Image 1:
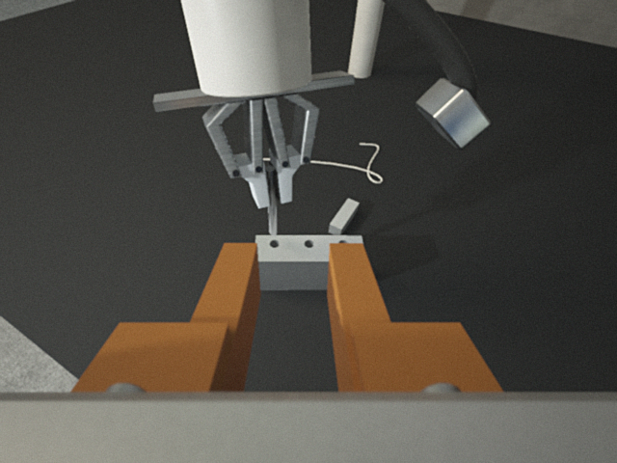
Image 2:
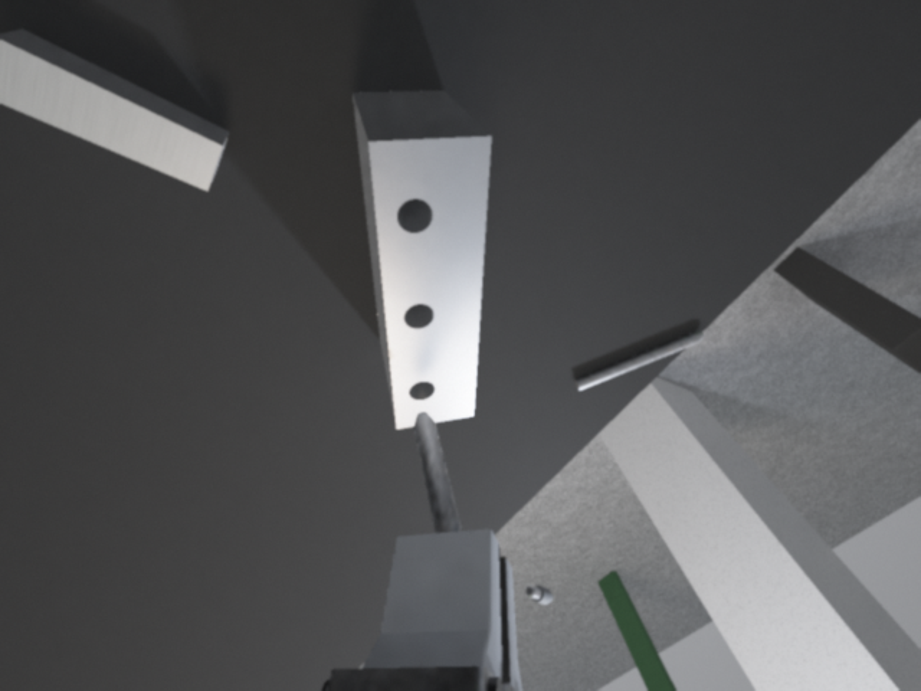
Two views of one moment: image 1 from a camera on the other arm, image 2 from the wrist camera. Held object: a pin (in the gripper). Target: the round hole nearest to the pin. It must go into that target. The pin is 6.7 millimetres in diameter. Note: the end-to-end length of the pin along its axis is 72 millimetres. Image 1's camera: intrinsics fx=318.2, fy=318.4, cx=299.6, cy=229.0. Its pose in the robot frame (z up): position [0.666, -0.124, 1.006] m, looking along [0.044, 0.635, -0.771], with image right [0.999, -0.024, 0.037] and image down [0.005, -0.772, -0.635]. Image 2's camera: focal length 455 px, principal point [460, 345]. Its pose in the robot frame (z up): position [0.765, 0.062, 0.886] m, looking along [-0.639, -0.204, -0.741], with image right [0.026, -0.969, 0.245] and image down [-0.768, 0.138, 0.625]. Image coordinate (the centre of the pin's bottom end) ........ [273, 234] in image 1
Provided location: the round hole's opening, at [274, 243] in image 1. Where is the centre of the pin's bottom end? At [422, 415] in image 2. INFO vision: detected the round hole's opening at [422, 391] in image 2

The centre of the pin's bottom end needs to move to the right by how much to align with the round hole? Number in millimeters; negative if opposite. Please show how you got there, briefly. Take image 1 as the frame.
Leading end at [273, 234], round hole at [274, 243]
Gap along the axis ≈ 10.2 mm
Pushed straight in, it lands at [274, 242]
Its miss has a component of 0.5 px to the left
Scale that way ≈ 1.13 px/mm
Offset = 0.5 / 1.13 = 0.4 mm
Answer: 0.4
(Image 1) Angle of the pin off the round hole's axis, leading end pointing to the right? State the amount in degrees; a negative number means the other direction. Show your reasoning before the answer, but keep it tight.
Leading end at [273, 234]
50 mm back along its center line: [271, 192]
If it were straight, that would be at [272, 193]
The difference has a component of 0.7 px to the left
At about 1.35 px/mm, that's 0.7 / 1.35 = 0.5 mm
Its rear end leans asin(0.5 / 50) = 1° that way, so its leading end points to the right
Answer: 1
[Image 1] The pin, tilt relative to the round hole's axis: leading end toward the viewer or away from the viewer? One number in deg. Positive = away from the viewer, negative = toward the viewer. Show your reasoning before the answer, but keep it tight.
Leading end at [273, 234]
50 mm back along its center line: [271, 192]
If it were straight, that would be at [272, 193]
The difference has a component of 0.7 px away from the viewer
At about 0.94 px/mm, that's 0.7 / 0.94 = 0.7 mm
Its rear end leans asin(0.7 / 50) = 1° that way, so its leading end points toward the viewer
Answer: -1
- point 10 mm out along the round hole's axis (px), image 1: [274, 236]
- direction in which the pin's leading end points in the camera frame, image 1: [-0.03, 0.65, 0.76]
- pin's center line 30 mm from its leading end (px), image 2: [441, 499]
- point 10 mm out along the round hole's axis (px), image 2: [427, 413]
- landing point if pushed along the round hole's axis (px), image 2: [416, 392]
